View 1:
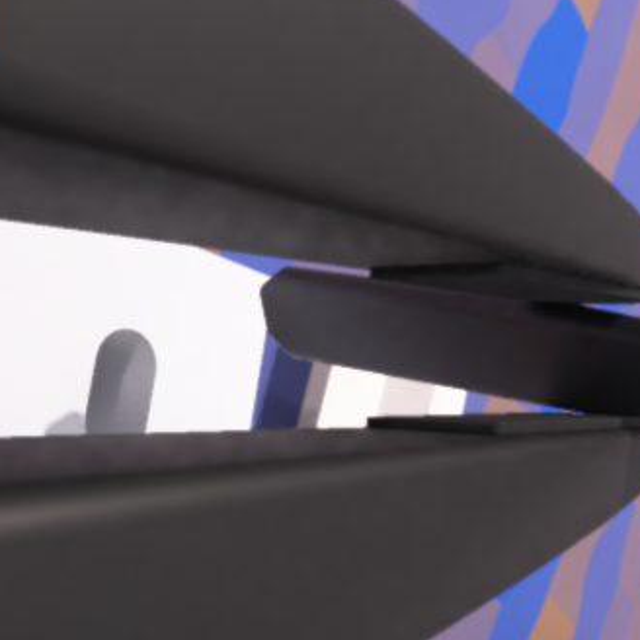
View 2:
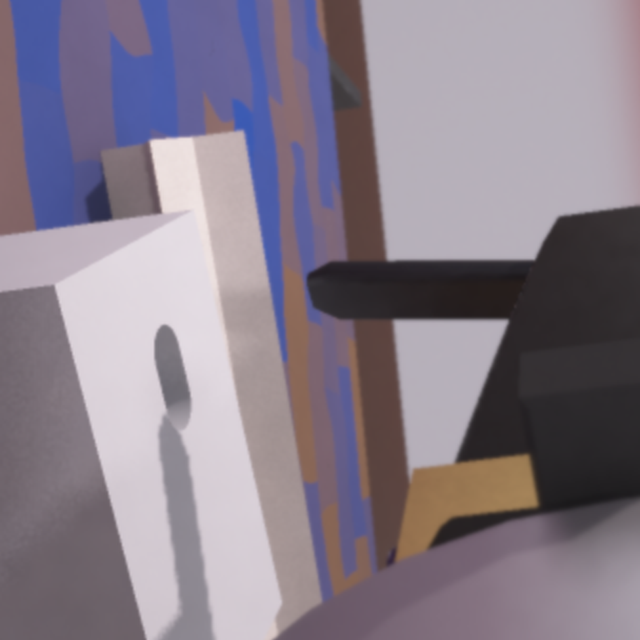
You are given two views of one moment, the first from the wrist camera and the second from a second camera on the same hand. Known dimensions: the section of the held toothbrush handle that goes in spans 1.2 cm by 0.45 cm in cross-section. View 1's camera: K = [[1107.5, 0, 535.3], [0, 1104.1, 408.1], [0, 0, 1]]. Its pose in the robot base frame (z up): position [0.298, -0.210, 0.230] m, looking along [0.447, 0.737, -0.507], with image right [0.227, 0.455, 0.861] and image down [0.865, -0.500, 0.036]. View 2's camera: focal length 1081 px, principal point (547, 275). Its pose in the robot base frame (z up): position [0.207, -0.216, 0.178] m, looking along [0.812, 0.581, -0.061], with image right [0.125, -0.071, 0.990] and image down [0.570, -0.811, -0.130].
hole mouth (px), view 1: (121, 392)
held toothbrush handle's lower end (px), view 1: (270, 309)
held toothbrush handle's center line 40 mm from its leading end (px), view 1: (535, 352)
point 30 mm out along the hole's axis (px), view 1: (286, 399)
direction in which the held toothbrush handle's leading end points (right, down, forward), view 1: [-0.83, -0.16, 0.53]
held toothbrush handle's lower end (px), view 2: (311, 290)
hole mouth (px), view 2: (173, 377)
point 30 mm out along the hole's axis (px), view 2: (354, 354)
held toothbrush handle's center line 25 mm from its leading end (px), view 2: (469, 290)
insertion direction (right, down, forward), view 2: [-0.99, 0.13, 0.06]
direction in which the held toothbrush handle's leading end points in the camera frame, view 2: [-1.00, 0.00, 0.04]
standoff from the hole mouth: 25.3 mm
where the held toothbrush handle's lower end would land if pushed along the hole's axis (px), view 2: (156, 311)
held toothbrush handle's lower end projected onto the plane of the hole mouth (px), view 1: (134, 310)

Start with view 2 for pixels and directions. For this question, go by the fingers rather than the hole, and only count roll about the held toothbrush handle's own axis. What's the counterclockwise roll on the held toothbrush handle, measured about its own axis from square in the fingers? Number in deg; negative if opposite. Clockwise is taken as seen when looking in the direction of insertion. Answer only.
+23

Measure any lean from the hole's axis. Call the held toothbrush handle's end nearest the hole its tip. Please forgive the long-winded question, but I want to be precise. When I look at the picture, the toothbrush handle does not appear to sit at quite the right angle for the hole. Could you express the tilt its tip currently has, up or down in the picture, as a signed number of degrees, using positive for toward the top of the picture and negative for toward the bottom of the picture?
+7°

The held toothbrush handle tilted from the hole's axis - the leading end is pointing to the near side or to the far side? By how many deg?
near side, 2°

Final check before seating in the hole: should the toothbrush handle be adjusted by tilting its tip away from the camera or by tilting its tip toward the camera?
It should be adjusted by tilting its tip 2° away from the camera.

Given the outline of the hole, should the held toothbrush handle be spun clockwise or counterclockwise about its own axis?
clockwise

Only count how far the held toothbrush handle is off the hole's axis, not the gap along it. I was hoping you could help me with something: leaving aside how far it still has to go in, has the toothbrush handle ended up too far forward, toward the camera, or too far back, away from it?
forward

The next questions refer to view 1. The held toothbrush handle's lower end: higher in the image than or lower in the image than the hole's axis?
higher

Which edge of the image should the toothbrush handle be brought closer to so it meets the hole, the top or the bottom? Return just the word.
bottom

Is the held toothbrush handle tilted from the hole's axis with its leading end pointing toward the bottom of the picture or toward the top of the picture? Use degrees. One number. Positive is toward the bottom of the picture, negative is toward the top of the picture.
-7

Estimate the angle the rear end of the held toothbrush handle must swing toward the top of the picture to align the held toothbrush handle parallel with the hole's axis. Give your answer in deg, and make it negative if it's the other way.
+7

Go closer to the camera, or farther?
Closer.
